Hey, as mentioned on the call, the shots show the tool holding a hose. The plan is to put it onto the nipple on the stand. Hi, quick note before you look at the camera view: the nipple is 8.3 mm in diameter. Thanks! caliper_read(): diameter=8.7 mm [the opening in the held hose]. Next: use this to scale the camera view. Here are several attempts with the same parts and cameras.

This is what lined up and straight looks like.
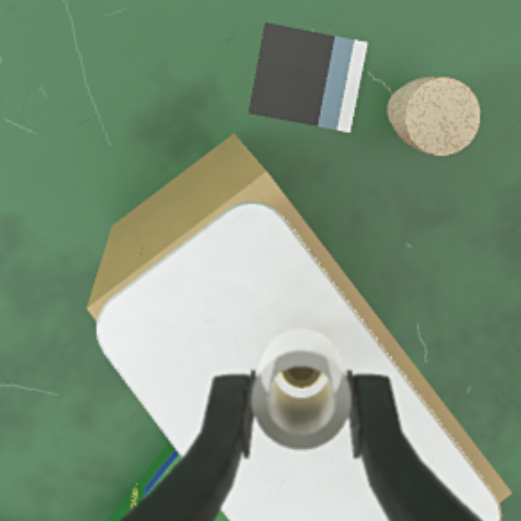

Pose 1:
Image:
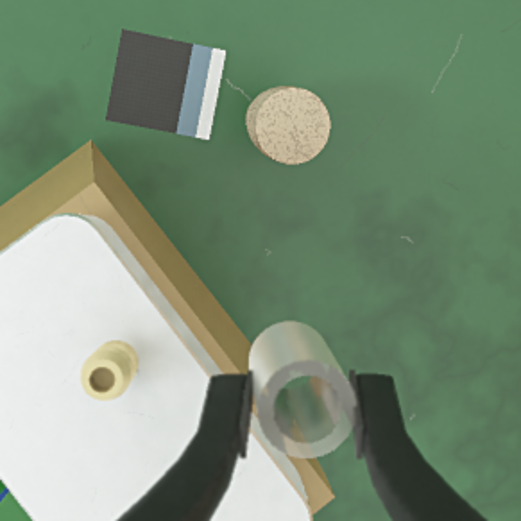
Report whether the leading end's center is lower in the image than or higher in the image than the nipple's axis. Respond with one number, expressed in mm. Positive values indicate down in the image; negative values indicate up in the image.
-3.4
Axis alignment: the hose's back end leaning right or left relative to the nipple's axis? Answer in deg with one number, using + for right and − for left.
1
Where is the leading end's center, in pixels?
(289, 361)
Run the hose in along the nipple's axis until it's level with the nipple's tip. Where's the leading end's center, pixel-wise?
(286, 356)
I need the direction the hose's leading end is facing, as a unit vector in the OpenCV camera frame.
[-0.10, -0.05, 0.99]

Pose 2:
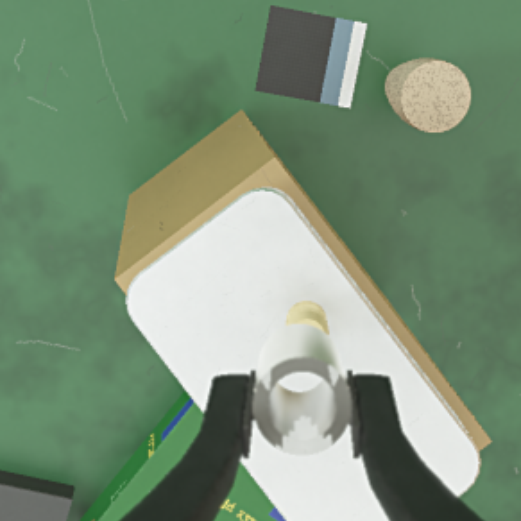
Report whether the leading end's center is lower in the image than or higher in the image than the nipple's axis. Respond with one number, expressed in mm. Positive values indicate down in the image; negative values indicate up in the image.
0.0
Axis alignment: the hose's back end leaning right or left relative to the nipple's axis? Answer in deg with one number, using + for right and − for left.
1
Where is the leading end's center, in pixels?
(299, 363)
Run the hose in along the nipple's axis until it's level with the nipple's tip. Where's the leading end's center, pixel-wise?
(299, 336)
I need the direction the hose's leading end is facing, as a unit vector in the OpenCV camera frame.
[-0.02, -0.02, 1.00]

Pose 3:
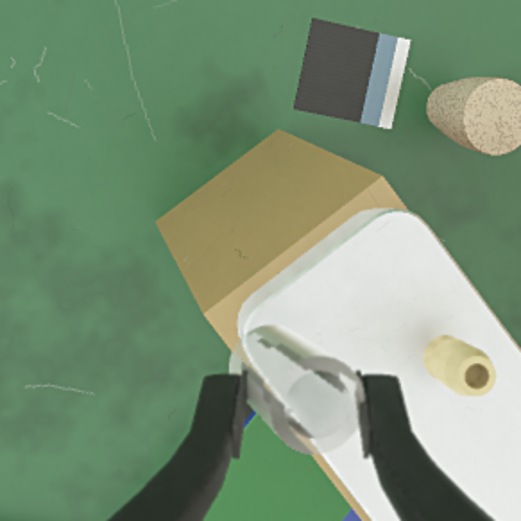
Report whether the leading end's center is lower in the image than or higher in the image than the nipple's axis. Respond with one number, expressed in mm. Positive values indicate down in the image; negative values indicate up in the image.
-2.6
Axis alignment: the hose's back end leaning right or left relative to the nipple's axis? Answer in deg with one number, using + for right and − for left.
9
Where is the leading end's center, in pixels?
(268, 365)
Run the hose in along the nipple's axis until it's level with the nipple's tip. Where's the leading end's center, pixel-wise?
(268, 363)
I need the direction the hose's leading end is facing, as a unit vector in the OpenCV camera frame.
[-0.27, -0.01, 0.96]

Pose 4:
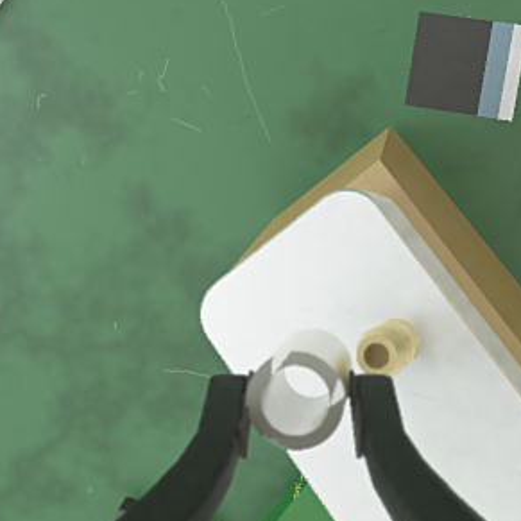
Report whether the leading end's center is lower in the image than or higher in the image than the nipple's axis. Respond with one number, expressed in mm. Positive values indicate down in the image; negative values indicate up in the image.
2.1
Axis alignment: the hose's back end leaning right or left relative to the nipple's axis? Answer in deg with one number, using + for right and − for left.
10
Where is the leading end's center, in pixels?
(312, 368)
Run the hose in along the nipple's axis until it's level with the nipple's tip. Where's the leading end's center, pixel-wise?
(314, 367)
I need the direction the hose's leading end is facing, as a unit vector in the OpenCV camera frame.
[0.09, 0.04, 1.00]

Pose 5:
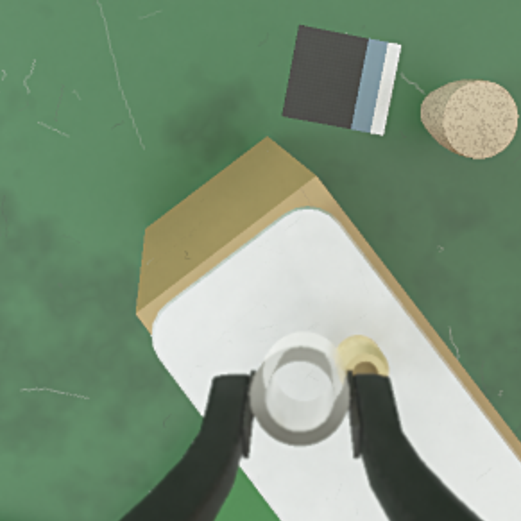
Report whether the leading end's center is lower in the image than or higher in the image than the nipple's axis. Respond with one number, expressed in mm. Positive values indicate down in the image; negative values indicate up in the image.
-0.4
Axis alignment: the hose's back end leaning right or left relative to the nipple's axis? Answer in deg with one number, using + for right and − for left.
-1
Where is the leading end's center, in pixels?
(303, 372)
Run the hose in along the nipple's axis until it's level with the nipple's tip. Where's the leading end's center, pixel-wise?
(303, 371)
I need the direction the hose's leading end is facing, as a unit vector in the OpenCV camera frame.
[0.02, 0.08, 1.00]

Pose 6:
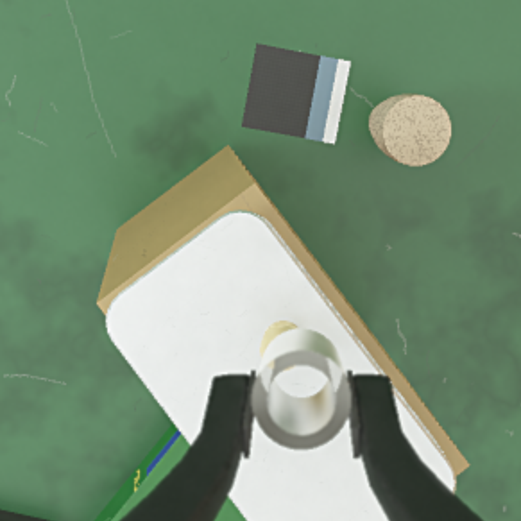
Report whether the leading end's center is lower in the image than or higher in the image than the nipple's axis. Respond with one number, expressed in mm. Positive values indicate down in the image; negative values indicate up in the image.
-1.0
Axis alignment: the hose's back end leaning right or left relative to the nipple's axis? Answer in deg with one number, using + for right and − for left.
0
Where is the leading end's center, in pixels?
(301, 369)
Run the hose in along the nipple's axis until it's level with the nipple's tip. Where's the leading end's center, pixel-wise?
(301, 347)
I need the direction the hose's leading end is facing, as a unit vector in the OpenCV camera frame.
[0.00, 0.04, 1.00]

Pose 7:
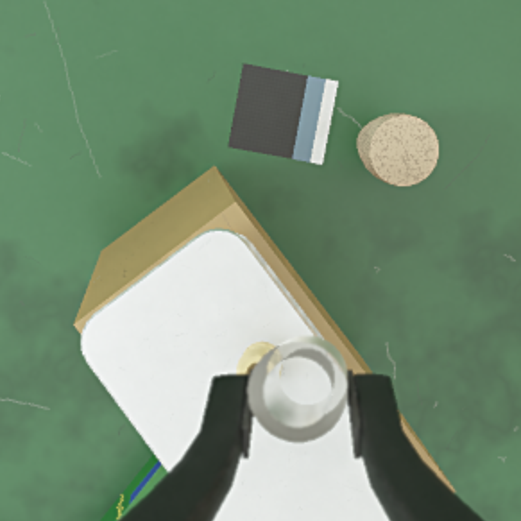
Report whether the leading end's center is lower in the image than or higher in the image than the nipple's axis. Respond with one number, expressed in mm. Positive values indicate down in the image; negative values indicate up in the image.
-2.5
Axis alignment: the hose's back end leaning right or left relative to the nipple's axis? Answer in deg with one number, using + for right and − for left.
-3
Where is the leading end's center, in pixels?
(307, 376)
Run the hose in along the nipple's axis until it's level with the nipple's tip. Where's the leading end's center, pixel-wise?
(306, 359)
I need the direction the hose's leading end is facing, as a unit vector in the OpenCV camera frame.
[0.05, 0.12, 0.99]
